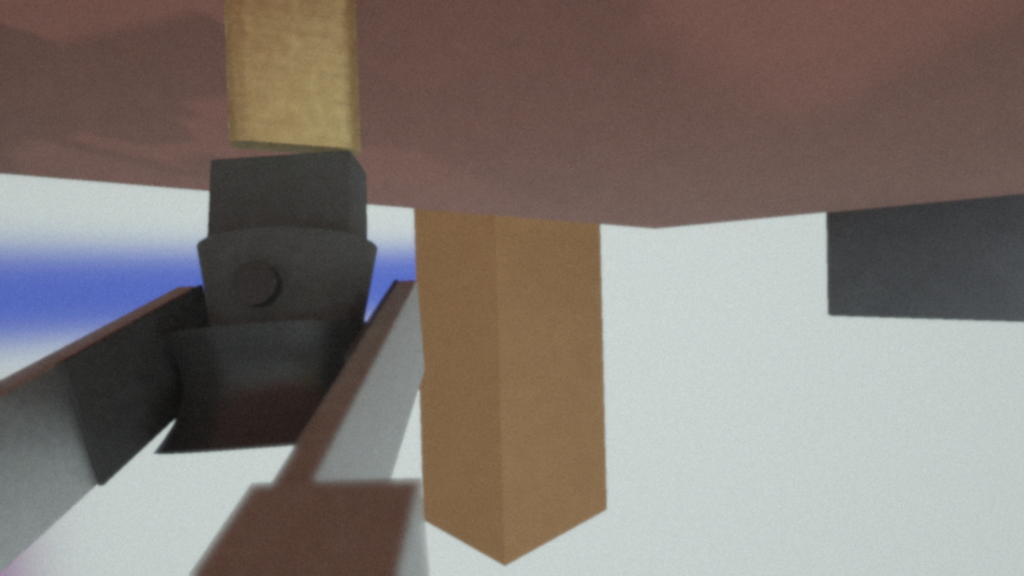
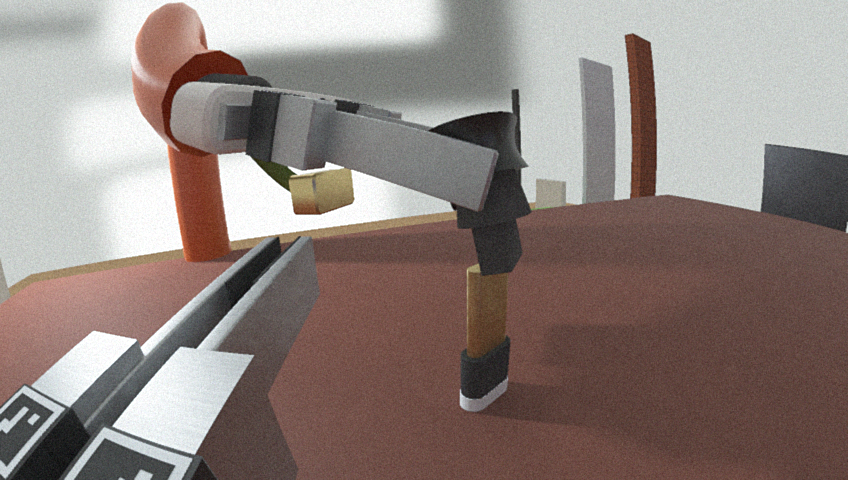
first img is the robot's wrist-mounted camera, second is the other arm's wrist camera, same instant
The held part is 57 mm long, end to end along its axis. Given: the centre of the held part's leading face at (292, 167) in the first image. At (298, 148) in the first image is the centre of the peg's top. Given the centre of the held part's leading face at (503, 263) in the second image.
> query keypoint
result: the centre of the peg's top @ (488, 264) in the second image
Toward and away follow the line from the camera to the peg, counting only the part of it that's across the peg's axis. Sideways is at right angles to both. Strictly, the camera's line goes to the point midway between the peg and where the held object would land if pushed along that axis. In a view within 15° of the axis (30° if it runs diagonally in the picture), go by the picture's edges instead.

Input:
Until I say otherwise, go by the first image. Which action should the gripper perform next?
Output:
Tilt the held part's rear end 2° right and 13° farther from the camera, pivoting on its leading end. Turn it 24° clockwise, as seen from its rear end. Shift the held part 1.2 mm right and 8.4 mm closer to the camera. Then slide it straight on.
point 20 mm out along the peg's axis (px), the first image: (301, 247)
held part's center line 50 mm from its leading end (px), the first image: (289, 401)
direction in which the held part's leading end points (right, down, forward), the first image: [-0.07, -0.98, 0.20]
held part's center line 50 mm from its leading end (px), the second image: (477, 143)
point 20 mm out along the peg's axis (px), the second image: (489, 218)
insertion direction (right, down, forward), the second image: [0.04, 0.97, 0.25]
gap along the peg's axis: 2.0 mm
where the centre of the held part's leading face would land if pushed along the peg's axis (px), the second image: (503, 268)
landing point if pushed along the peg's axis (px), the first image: (292, 157)
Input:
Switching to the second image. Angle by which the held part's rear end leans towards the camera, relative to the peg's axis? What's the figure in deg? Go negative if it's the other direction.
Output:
-5
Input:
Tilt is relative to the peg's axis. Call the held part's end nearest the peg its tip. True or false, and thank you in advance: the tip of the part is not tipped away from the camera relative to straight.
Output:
True
